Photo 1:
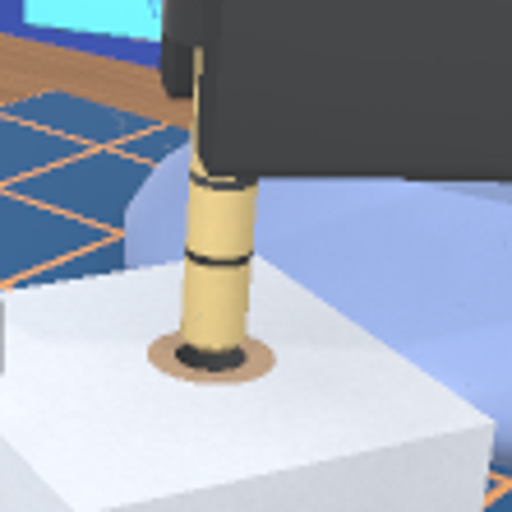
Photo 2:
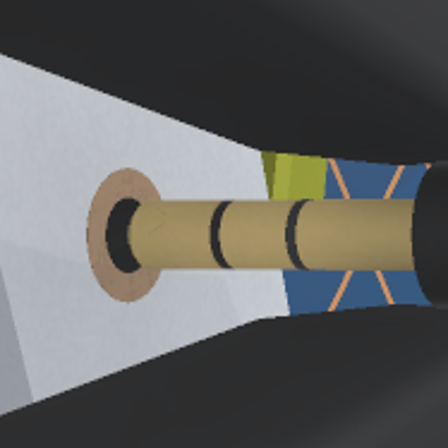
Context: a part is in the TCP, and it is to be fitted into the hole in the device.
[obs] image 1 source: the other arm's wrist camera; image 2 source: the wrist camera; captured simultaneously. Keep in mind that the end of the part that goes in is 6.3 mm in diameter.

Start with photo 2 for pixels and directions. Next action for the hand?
It's lined up and straight, so guide it straight in.
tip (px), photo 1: [212, 342]
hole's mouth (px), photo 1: [211, 356]
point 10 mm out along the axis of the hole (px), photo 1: [217, 259]
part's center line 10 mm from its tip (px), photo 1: [219, 245]
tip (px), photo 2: [141, 234]
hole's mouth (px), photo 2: [128, 235]
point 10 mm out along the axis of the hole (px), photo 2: [224, 235]
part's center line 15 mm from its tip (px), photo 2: [288, 234]
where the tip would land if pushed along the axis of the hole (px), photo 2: [128, 234]
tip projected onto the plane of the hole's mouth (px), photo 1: [211, 356]

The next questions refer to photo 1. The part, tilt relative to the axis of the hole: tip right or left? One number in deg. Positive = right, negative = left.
0.0
